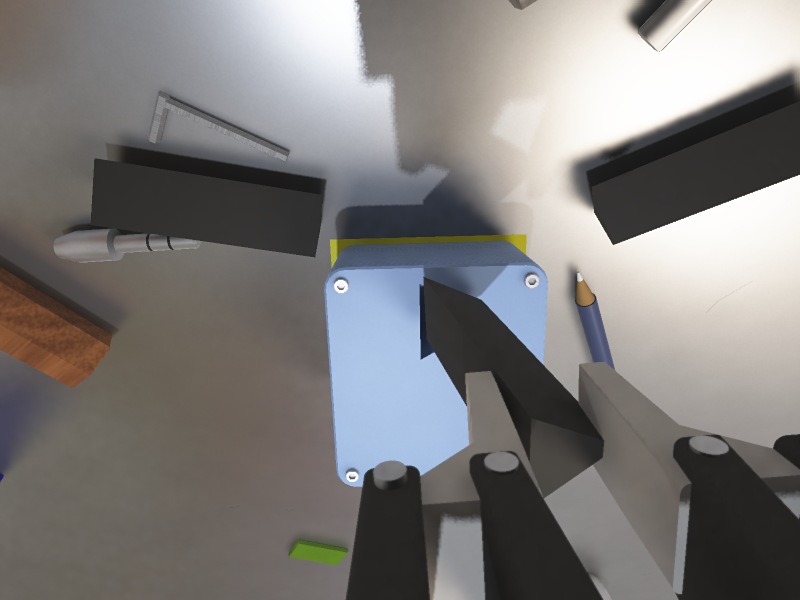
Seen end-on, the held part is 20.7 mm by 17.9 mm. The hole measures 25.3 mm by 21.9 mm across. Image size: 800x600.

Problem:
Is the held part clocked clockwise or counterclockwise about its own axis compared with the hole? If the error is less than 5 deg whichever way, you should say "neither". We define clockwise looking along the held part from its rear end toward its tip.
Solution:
neither
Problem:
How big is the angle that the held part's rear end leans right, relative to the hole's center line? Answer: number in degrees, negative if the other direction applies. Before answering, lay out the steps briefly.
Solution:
Tip at (444, 305)
50 mm back along its center line: (513, 396)
If it were straight, that would be at (465, 376)
The difference has a component of 40.3 px right
At about 4.75 px/mm, that's 40.3 / 4.75 = 8.5 mm
Its rear end leans asin(8.5 / 50) = 10° that way, so its tip points left
=> 10
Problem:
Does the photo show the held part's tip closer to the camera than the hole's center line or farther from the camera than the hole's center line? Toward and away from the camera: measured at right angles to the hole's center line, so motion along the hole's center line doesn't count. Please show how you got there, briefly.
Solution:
Tip at (444, 305), hole at (443, 322)
Gap along the axis ≈ 4.4 mm
Pushed straight in, it lands at (442, 301)
Its miss has a component of 19.9 px closer to the camera
Scale that way ≈ 3.05 px/mm
Offset = 19.9 / 3.05 = 6.5 mm
=> closer
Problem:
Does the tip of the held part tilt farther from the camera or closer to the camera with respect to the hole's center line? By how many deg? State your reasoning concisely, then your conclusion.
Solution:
Tip at (444, 305)
50 mm back along its center line: (513, 396)
If it were straight, that would be at (465, 376)
The difference has a component of 35.6 px farther from the camera
At about 4.27 px/mm, that's 35.6 / 4.27 = 8.3 mm
Its rear end leans asin(8.3 / 50) = 10° that way, so its tip points closer to the camera
=> 10 deg closer
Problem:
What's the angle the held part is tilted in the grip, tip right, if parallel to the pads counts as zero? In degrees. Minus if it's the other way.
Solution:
-12
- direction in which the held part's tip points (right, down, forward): [-0.22, -0.38, 0.90]
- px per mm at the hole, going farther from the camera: 3.0
